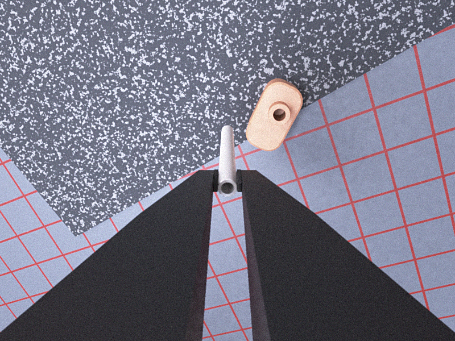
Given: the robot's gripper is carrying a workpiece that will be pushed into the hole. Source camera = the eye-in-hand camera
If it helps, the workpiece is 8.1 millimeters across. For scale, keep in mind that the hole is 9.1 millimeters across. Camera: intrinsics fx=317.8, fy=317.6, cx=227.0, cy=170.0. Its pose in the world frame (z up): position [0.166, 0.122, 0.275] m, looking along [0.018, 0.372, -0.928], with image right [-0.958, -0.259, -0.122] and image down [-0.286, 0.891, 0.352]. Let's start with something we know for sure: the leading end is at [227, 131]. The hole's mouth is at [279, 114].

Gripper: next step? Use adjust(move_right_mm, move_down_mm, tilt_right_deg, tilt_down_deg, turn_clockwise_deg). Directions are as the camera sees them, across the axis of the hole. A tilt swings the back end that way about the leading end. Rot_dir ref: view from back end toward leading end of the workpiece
adjust(35.6, -9.6, -7, 0, 0)
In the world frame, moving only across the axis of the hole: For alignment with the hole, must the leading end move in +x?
no
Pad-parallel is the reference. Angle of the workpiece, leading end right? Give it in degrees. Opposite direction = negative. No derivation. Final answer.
0
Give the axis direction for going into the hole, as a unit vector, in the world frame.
[0.00, 0.00, -1.00]
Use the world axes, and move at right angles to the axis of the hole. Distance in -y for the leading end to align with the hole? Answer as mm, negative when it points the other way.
19
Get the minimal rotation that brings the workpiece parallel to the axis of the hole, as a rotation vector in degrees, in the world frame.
[-2, 7, 0]
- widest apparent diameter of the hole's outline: 13 px
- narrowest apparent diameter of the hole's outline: 12 px
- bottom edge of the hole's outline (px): [279, 121]
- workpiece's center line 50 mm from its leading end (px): [227, 152]
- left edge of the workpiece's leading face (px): [221, 131]
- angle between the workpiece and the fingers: 0°
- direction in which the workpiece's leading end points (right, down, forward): [0.00, -0.36, 0.93]
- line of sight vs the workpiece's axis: 14°
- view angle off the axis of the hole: 11°
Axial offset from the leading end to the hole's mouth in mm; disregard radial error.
Unclear when looking along the axis: roughly 6 to 31 mm. A look from the side would settle it.
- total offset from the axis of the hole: 37 mm
